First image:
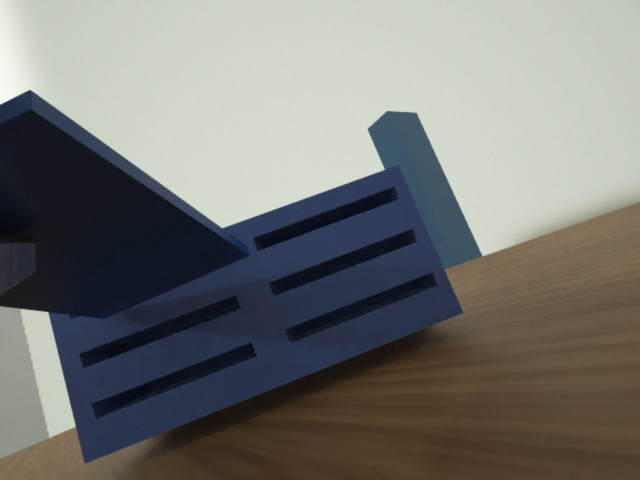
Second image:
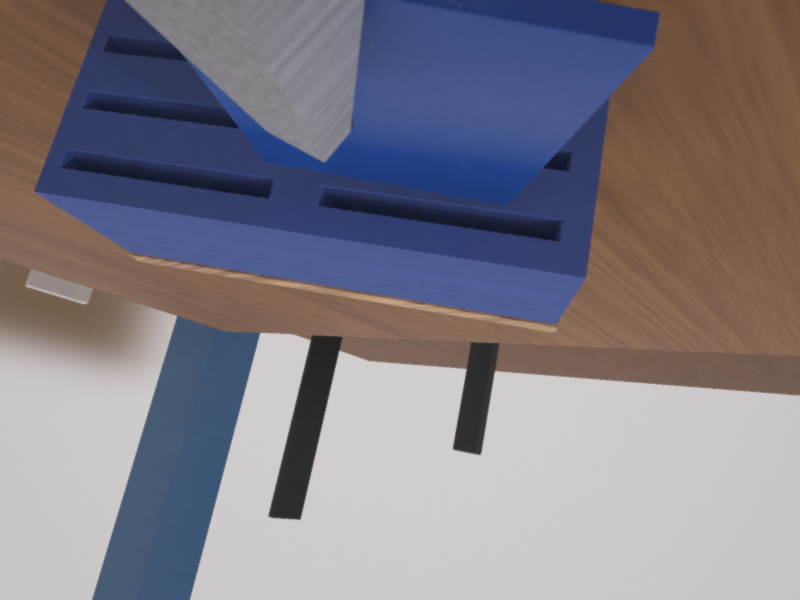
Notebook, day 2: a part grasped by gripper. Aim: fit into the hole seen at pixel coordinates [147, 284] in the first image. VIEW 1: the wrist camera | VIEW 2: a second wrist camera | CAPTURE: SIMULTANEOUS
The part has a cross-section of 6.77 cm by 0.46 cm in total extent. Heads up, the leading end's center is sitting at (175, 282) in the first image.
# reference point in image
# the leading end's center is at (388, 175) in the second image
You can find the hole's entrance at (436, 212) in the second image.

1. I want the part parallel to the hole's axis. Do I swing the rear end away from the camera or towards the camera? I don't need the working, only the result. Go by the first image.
Towards
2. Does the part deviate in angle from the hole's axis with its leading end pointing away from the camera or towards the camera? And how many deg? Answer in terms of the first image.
Towards, 13 deg
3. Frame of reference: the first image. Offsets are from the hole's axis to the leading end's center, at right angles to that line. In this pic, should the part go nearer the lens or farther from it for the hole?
Farther
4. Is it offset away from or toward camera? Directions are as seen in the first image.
Toward
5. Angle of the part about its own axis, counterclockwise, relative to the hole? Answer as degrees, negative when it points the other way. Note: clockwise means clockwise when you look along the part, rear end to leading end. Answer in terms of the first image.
+1
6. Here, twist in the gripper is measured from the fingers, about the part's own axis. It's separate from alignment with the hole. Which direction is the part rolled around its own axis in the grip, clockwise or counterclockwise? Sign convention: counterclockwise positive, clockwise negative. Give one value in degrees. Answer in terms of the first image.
+24
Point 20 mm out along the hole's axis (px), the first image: (123, 281)
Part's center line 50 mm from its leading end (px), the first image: (73, 250)
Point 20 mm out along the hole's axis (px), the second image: (432, 180)
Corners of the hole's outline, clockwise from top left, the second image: (322, 185), (562, 220), (559, 241), (317, 205)
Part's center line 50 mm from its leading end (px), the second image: (385, 110)
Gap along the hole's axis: 8.2 mm
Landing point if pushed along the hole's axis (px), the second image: (391, 188)
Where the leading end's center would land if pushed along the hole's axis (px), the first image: (182, 284)
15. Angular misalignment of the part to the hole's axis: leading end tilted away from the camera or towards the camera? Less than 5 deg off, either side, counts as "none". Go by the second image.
Away
